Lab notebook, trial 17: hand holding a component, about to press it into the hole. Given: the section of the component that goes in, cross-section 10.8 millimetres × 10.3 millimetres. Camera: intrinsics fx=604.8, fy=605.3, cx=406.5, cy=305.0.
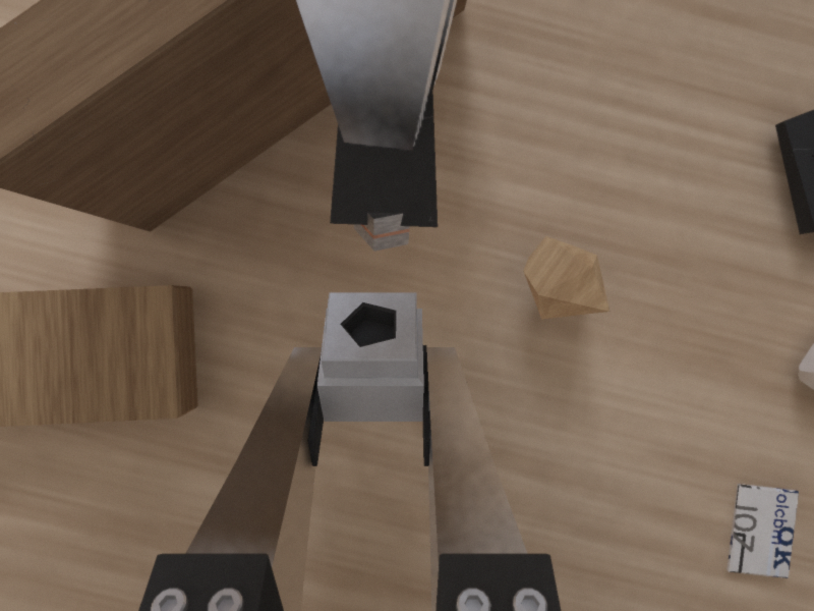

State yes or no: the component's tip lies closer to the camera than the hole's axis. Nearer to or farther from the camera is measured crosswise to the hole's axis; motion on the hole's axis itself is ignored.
yes
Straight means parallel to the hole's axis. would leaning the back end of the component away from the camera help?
yes
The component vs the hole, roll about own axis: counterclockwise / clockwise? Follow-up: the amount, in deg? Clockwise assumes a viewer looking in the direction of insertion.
clockwise, 0.2 degrees
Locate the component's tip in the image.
(384, 231)
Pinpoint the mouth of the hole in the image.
(371, 324)
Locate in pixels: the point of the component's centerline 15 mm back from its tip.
(385, 169)
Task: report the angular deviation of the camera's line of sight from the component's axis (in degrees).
44.4 degrees
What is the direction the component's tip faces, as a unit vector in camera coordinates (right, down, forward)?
[-0.05, 0.61, 0.79]
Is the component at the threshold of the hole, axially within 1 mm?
no
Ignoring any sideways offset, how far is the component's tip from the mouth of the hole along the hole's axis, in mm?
29 mm
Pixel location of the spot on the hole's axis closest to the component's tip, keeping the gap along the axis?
(364, 226)
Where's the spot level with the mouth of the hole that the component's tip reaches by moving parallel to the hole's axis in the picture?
(387, 328)
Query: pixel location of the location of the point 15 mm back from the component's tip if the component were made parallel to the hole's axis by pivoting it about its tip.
(381, 164)
